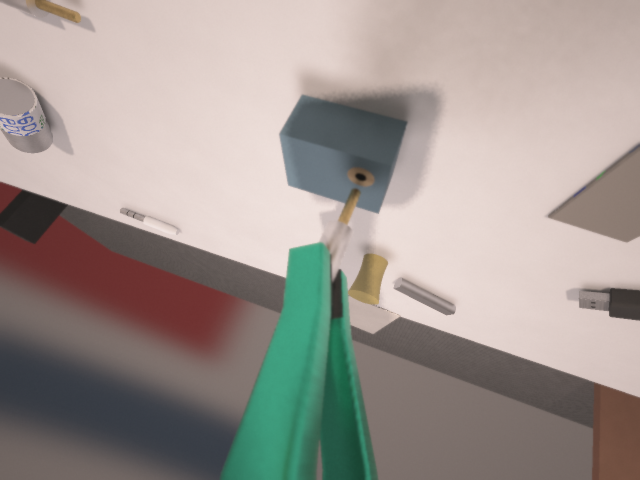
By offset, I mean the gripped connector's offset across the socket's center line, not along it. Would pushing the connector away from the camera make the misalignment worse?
Yes
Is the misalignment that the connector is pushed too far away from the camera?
Yes
